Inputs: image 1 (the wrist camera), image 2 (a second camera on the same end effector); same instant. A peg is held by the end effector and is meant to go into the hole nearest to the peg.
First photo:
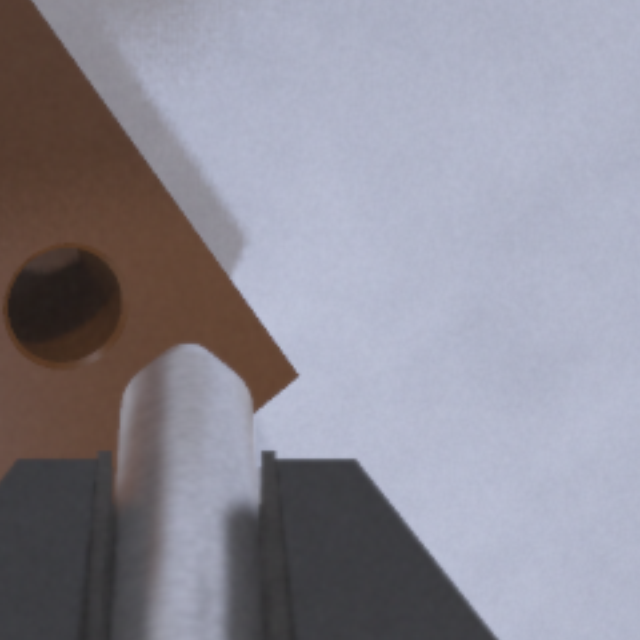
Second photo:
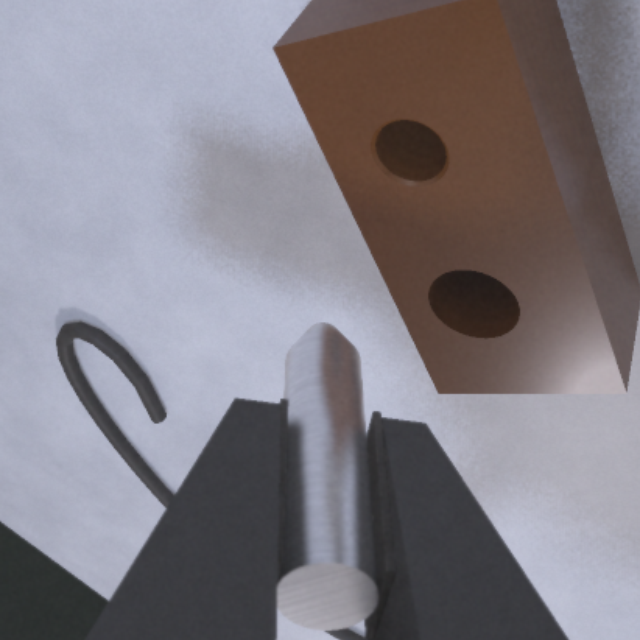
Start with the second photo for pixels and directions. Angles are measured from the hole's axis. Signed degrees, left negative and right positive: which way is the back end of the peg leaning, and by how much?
+16°
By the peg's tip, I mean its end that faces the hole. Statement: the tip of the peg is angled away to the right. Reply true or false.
false
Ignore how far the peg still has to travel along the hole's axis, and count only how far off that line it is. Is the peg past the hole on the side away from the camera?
Yes
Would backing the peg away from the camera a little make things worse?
Yes
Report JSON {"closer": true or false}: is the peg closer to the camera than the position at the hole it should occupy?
{"closer": false}
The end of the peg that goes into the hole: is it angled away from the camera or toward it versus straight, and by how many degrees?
Away from the camera, 18°
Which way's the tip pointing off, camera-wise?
Away from the camera.
